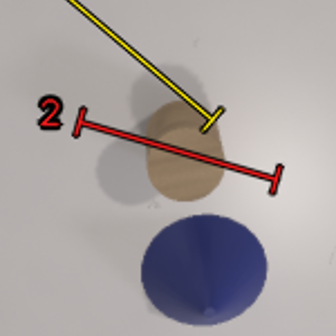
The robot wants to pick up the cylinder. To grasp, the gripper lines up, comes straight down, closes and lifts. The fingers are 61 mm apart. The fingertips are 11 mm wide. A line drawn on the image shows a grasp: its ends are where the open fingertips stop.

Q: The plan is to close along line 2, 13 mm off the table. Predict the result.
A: It's held firmly, and lifts cleanly.
